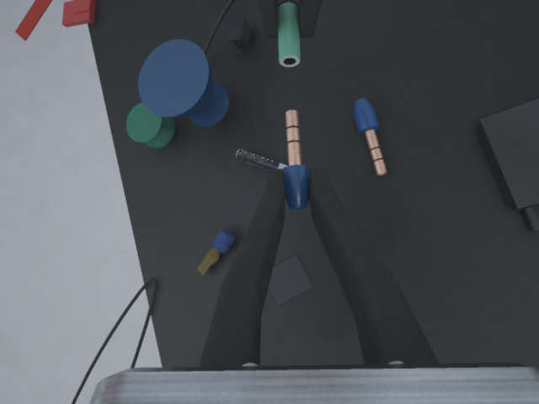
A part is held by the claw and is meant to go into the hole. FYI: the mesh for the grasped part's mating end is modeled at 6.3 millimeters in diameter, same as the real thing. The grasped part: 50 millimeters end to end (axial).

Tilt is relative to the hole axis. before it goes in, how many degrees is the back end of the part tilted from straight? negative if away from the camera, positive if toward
-3°

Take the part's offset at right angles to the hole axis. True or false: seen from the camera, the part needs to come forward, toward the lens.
True

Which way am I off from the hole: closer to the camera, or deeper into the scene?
Deeper into the scene.

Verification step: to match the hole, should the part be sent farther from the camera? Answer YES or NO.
NO

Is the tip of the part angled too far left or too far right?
Too far left

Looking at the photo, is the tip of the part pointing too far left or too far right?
It's pointing too far left.
